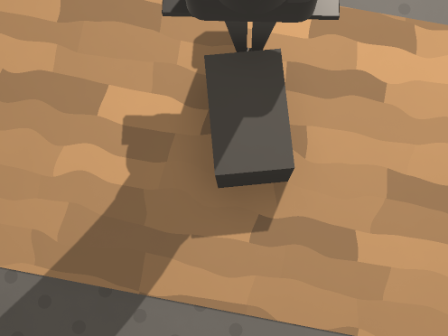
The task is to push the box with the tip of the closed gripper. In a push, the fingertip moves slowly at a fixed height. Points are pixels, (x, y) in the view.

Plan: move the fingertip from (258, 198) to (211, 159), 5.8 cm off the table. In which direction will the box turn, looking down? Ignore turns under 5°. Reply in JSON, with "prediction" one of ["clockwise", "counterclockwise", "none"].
{"prediction": "clockwise"}

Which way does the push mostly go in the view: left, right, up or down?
left
